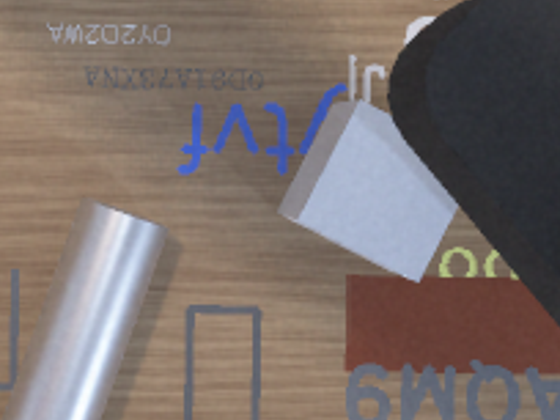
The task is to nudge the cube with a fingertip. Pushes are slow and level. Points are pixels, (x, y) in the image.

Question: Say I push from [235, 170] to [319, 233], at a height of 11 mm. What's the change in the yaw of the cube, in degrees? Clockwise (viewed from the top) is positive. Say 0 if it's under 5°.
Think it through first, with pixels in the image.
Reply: In the image, it goes mostly right.
The center of mass is at [373, 188]. Projected to the push's height, it's at [366, 187].
The push's line passes below the center of mass.
Pushing right, below the center of mass, turns it counterclockwise.
Answer: -46
